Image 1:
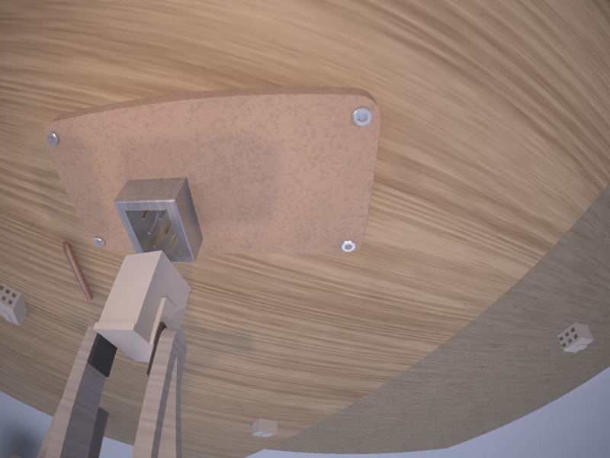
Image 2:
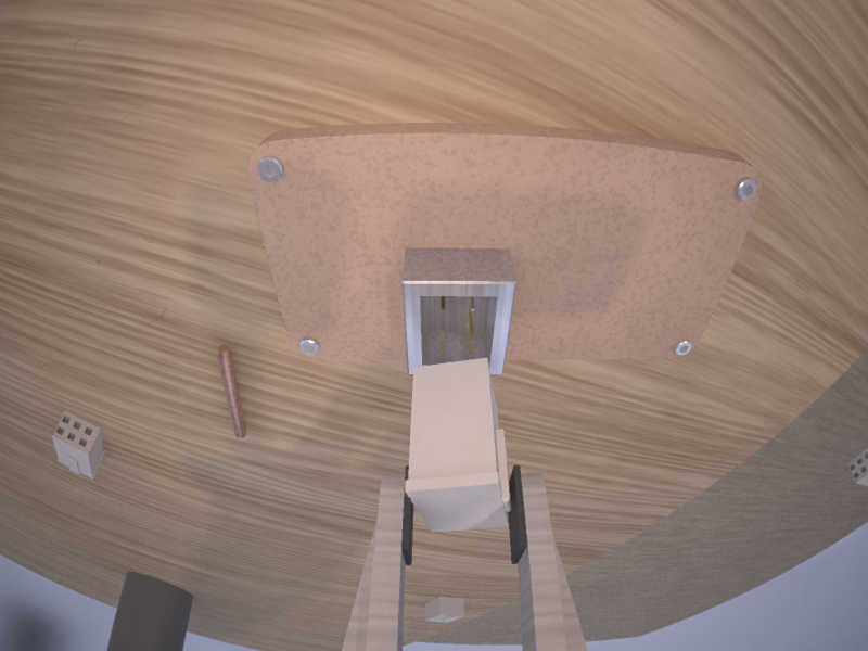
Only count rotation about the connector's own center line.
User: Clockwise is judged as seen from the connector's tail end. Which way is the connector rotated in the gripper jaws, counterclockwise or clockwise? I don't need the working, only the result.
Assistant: Counterclockwise
